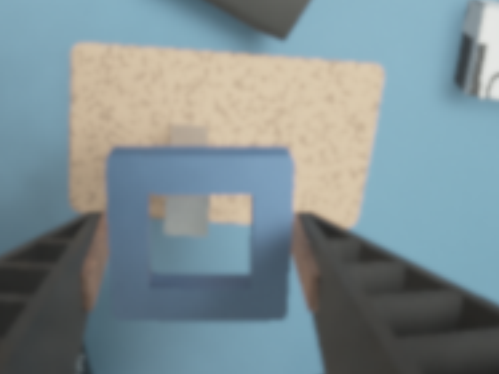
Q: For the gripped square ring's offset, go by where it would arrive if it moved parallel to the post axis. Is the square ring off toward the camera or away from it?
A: toward
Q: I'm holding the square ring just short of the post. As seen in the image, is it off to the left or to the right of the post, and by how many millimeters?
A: To the right, 2 mm
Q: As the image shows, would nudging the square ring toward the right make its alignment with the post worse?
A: Yes
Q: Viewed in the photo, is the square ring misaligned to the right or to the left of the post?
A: Right
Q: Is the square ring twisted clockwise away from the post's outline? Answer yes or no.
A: No
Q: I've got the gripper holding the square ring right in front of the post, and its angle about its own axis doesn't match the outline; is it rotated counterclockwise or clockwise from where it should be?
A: It's rotated 4° counterclockwise from where it should be.
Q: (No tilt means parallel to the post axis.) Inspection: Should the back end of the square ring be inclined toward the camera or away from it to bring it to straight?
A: The back end should be inclined 8° away from the camera.
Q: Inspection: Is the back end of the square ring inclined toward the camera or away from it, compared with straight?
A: The back end is inclined 8° toward the camera.
